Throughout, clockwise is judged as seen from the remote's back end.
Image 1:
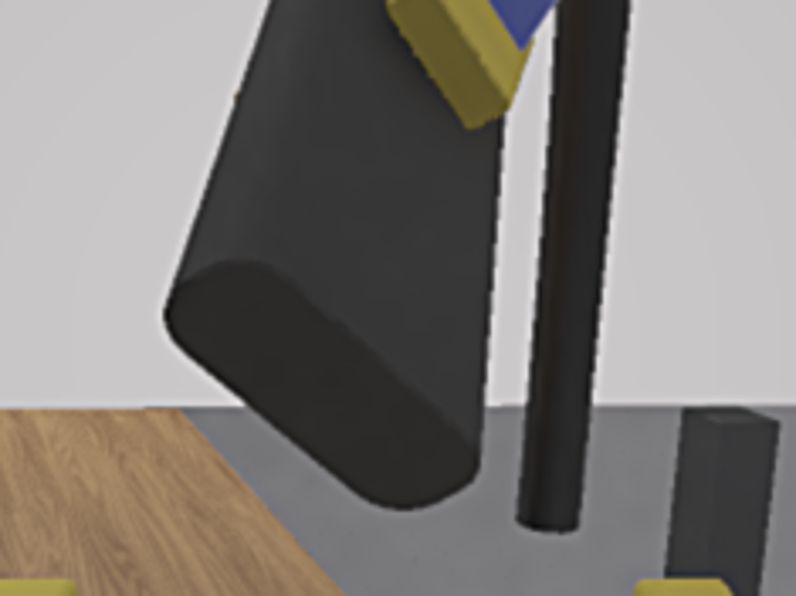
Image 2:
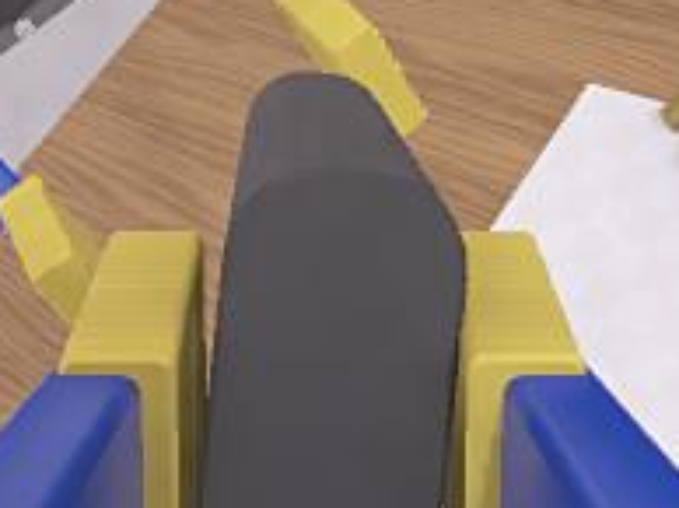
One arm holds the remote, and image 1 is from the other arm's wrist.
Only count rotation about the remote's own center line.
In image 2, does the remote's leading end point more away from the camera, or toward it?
Away

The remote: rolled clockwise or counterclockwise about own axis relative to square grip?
Clockwise

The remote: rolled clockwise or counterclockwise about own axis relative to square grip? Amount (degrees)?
6° clockwise

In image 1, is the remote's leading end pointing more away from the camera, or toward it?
Toward
